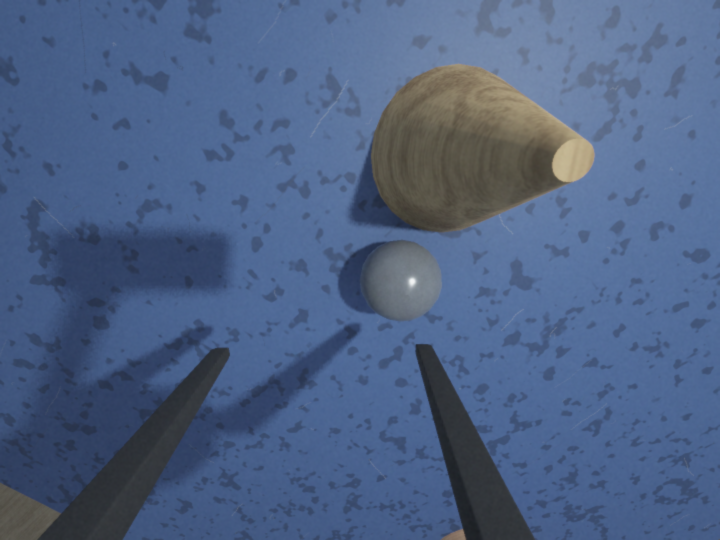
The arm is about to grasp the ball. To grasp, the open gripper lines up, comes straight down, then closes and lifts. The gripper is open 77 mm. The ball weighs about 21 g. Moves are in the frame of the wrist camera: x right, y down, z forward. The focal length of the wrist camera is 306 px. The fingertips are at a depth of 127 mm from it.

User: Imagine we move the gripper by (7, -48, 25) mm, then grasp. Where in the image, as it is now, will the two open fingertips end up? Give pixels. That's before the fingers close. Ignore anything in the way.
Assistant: (265, 242) and (420, 239)

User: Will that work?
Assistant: No.

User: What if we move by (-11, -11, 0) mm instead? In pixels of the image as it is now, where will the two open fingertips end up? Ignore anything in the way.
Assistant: (202, 325) and (388, 322)

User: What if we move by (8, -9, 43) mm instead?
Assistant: (276, 314) and (415, 312)

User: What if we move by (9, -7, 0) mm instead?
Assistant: (251, 334) and (437, 330)

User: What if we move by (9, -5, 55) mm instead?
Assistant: (283, 318) and (413, 315)

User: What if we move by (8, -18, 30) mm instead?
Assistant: (269, 299) and (419, 297)

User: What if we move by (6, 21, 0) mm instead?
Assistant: (243, 401) and (429, 398)

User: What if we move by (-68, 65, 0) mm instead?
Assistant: (66, 507) and (252, 503)

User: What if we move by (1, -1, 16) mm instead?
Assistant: (246, 340) and (411, 337)
